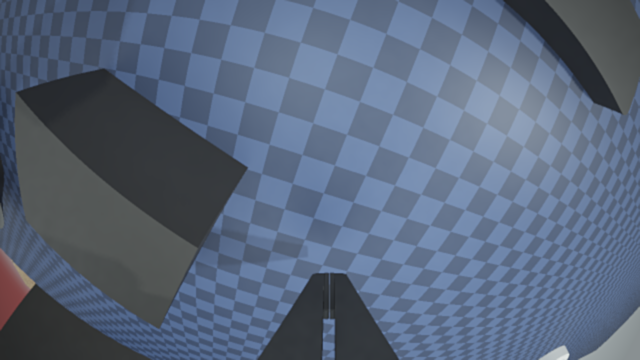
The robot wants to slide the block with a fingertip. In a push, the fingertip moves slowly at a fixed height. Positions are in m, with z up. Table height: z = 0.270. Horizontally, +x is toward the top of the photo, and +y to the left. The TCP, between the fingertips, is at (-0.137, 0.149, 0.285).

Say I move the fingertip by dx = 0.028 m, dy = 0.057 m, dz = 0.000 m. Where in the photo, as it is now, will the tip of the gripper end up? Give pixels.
(170, 209)

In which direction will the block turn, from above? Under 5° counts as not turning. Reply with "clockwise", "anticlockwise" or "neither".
neither

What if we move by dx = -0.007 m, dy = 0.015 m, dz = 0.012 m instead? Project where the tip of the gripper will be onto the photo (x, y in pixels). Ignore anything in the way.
(286, 311)
